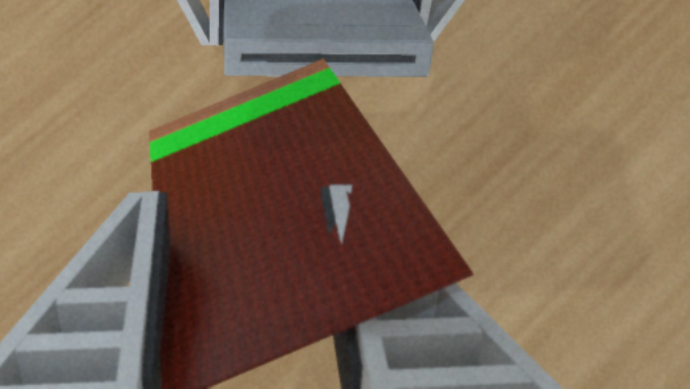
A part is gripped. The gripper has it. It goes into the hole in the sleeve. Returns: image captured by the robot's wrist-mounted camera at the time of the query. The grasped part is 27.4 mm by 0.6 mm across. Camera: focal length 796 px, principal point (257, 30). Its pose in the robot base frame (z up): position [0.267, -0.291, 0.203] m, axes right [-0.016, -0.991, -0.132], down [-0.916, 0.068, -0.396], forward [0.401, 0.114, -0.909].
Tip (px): (237, 96)
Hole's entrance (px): (329, 59)
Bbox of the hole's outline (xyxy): [241, 54, 416, 64]
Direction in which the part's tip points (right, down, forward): [-0.15, -0.29, 0.95]
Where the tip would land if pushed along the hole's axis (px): (235, 53)
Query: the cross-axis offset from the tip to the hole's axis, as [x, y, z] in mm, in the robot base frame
[-0.6, -14.7, -3.5]
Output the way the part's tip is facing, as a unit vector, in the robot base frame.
[0.65, 0.23, -0.73]
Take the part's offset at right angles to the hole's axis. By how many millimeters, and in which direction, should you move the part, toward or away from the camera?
3.6 mm away from the camera
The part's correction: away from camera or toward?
Away from the camera.
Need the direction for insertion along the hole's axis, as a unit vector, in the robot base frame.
[0.78, 0.12, -0.62]
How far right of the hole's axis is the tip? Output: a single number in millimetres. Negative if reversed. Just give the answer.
-14.7
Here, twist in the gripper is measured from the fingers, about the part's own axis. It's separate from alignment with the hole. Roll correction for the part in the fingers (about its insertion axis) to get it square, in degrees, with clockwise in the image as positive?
20°
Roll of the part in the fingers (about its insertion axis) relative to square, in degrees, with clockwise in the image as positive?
-20°
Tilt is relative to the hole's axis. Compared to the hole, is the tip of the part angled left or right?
Left.
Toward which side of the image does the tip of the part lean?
Left
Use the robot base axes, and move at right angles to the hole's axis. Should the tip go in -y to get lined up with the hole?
Yes
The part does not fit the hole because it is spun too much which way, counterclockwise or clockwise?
counterclockwise
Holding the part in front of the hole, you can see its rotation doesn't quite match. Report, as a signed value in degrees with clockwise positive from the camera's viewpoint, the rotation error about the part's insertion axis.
-22 degrees
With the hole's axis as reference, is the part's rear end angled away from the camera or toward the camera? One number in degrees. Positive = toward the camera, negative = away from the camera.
10
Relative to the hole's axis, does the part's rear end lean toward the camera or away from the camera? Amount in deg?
Toward, 10 deg
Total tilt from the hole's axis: 12 deg
